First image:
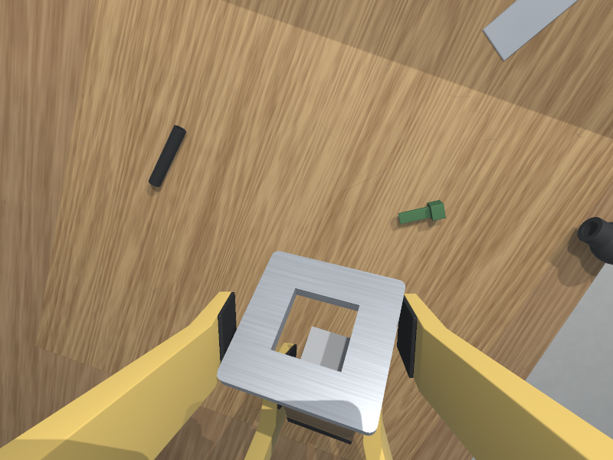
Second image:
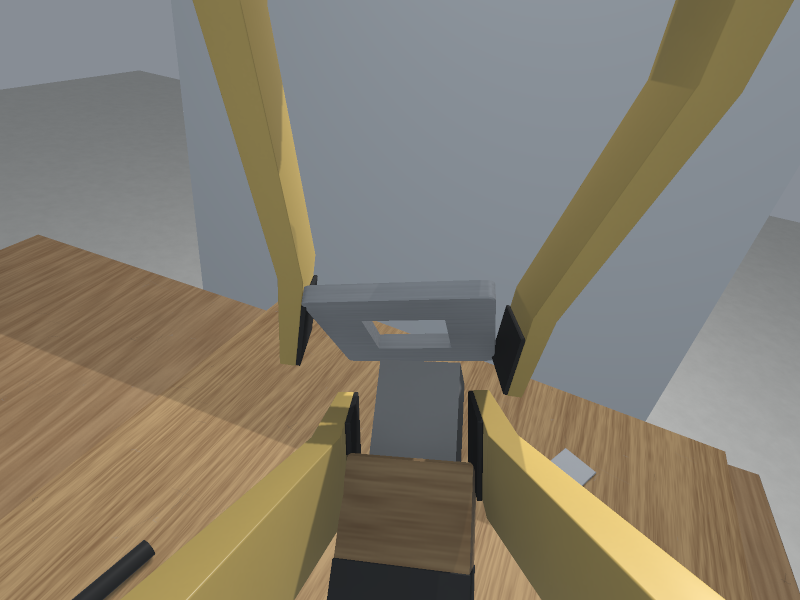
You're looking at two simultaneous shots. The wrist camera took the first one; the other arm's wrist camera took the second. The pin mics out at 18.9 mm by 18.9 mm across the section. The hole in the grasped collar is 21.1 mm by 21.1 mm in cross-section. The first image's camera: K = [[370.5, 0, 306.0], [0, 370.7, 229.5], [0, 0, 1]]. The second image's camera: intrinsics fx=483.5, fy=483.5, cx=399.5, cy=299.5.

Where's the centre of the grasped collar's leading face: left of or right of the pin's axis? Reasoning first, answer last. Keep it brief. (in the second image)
Leading end at (409, 335), pin at (424, 372)
Gap along the axis ≈ 11.0 mm
Pushed straight on, it lands at (405, 375)
Its miss has a component of 19.1 px left
Scale that way ≈ 3.93 px/mm
Offset = 19.1 / 3.93 = 4.9 mm
So: Left
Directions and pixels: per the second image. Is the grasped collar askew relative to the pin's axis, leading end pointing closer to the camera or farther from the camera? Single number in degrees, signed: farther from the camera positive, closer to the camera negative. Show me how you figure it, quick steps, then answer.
Leading end at (409, 335)
10 mm back along its center line: (410, 301)
If it were straight, that would be at (412, 301)
The difference has a component of 0.1 px farther from the camera
At about 1.46 px/mm, that's 0.1 / 1.46 = 0.1 mm
Its tail end leans asin(0.1 / 10) = 1° that way, so its leading end points closer to the camera
So: -1
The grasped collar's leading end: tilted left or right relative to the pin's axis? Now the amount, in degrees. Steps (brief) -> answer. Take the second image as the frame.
Leading end at (409, 335)
10 mm back along its center line: (410, 301)
If it were straight, that would be at (412, 301)
The difference has a component of 1.6 px left
At about 3.61 px/mm, that's 1.6 / 3.61 = 0.4 mm
Its tail end leans asin(0.4 / 10) = 2° that way, so its leading end points right
So: Right, 2 degrees
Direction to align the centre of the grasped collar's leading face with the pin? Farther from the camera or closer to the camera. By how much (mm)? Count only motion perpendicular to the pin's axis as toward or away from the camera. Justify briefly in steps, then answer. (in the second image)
The second image: leading end at (409, 335), pin at (424, 372)
The first image: leading end at (317, 332), pin at (330, 361)
Let g be the gap along the axis, d the offset away from the second image's camera, and s the offset to the right in the second image
s ≈ -4.9 mm
In the second image it looks 9.5 mm out along the axis: 0.96 g - 0.27 d - 0.01 s = 9.5
In the first image it looks 7.9 mm out along the axis: 0.31 g + 0.95 d - 0.06 s = 7.9
Solving: g = 11.1 mm, d = 4.4 mm
So: Closer, 4.4 mm
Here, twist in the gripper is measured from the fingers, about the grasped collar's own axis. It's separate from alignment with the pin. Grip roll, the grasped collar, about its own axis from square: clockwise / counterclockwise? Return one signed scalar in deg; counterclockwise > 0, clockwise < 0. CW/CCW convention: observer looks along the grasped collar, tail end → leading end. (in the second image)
-18
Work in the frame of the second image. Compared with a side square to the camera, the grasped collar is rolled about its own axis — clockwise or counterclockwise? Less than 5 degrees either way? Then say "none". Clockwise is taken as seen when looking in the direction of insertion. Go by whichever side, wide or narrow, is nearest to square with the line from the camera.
Clockwise
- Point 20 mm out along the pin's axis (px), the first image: (331, 337)
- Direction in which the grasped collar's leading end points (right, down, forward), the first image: [0.07, 0.62, 0.78]
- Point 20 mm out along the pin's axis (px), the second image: (430, 299)
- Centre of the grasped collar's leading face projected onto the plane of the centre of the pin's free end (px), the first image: (317, 345)
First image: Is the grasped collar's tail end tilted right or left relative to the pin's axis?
Left
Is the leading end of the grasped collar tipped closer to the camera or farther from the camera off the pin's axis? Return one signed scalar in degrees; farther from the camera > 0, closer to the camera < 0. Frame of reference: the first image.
-1
